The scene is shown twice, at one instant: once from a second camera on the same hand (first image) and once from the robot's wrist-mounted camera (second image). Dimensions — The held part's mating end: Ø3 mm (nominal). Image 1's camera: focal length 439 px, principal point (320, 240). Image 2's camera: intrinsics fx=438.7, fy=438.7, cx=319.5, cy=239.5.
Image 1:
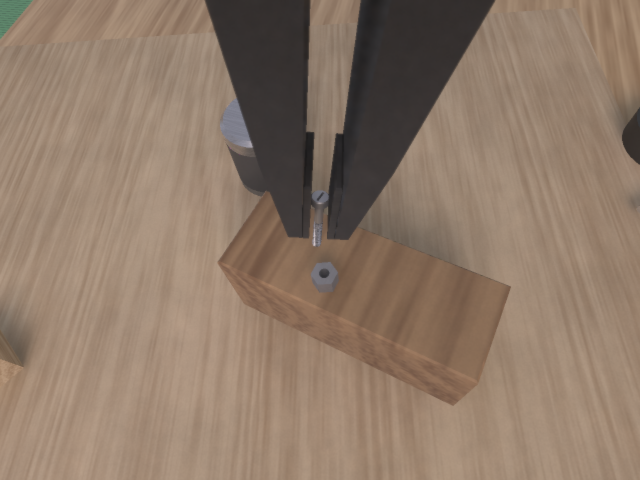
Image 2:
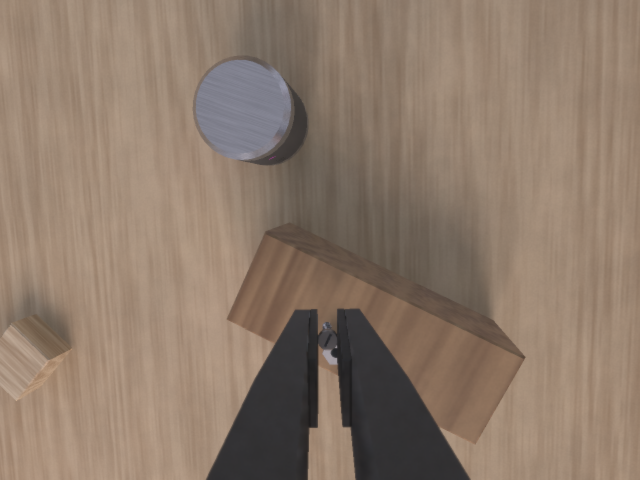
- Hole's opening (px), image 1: (324, 273)
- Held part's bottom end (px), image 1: (316, 243)
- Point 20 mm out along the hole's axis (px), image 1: (319, 245)
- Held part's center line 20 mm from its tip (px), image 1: (319, 204)
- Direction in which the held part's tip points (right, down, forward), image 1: [-0.05, 0.61, 0.79]
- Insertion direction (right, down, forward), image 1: [0.08, 0.49, 0.87]
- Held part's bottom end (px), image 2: (326, 326)
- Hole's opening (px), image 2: (335, 352)
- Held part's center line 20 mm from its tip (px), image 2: (327, 337)
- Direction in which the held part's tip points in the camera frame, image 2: [0.00, 0.03, 1.00]
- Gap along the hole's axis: 2.7 mm
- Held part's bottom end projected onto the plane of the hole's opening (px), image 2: (327, 323)
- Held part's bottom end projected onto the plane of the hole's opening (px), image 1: (317, 247)

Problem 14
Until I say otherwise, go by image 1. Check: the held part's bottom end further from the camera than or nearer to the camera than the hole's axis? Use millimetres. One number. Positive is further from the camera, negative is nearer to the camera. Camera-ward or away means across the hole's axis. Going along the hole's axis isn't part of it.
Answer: 10.3

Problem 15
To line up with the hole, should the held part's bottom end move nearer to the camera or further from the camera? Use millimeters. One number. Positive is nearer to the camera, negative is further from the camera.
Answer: 10.3

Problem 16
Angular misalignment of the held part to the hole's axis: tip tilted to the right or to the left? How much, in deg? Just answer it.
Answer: Left, 9.0°

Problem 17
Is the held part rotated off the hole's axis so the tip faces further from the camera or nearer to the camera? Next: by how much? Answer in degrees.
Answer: Nearer, 6.8°

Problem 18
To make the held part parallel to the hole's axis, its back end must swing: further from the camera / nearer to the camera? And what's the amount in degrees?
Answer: Nearer, 6.8°
